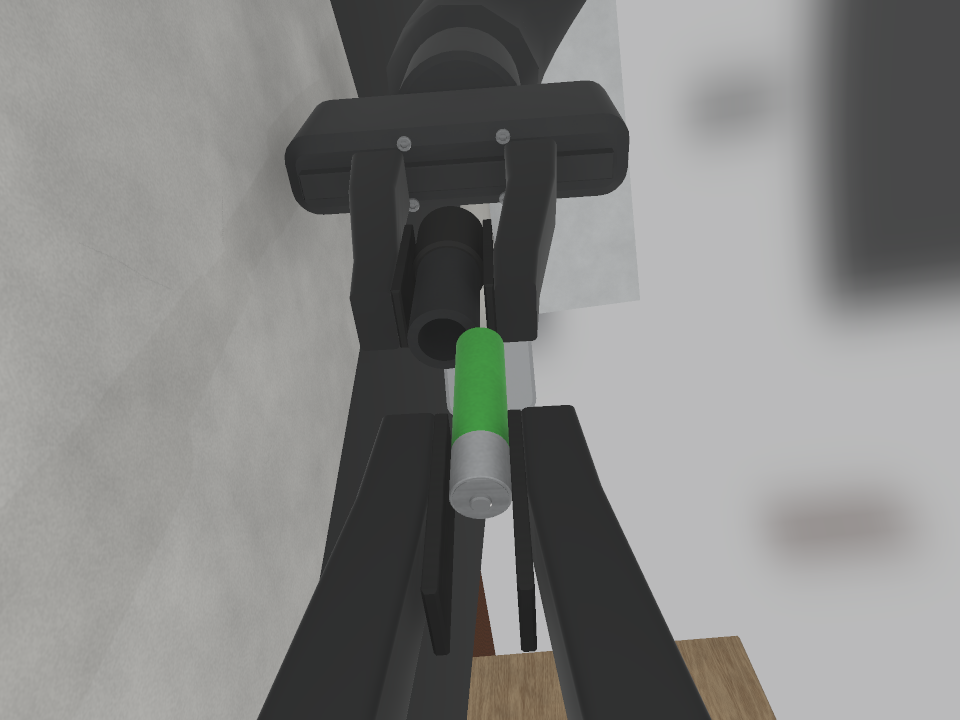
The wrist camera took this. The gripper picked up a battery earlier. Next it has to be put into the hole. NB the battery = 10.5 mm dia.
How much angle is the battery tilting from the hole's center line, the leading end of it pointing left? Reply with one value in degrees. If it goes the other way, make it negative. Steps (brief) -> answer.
Leading end at (480, 346)
30 mm back along its center line: (480, 440)
If it were straight, that would be at (480, 440)
The difference has a component of 0.0 px right
At about 5.48 px/mm, that's 0.0 / 5.48 = 0.0 mm
Its back end leans asin(0.0 / 30) = 0° that way
Answer: 0
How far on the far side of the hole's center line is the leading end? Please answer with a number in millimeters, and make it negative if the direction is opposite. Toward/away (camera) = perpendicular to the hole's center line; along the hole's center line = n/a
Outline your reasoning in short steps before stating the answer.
Leading end at (480, 346), hole at (443, 340)
Gap along the axis ≈ 2.7 mm
Pushed straight in, it lands at (480, 339)
Its miss has a component of 2.1 px closer to the camera
Scale that way ≈ 3.7 px/mm
Offset = 2.1 / 3.7 = 0.6 mm
Answer: -0.6
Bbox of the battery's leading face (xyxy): [457, 327, 502, 364]
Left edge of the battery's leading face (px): (457, 345)
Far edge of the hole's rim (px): (443, 360)
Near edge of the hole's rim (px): (443, 318)
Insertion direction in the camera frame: [0.00, -0.59, 0.81]
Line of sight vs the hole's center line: 35°
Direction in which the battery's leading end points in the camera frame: [0.00, -0.59, 0.81]
